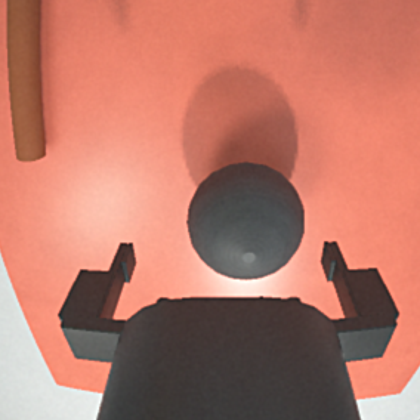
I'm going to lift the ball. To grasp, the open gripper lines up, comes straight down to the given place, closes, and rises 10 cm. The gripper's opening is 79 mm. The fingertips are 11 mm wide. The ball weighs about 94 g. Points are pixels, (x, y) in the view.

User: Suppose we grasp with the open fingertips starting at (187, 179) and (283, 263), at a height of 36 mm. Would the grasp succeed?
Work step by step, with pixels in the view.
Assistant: Way in: clear.
The fingers overlap it by 31 mm from their tips.
Width at the pads: 65 mm
Once gripped, the pads press on it about 10° from head-on.
Weight: about 94 g
Center of mass: (246, 221), 4 mm horizontally from the middle of where it's gripped
The pads can hold that.
Answer: Yes.
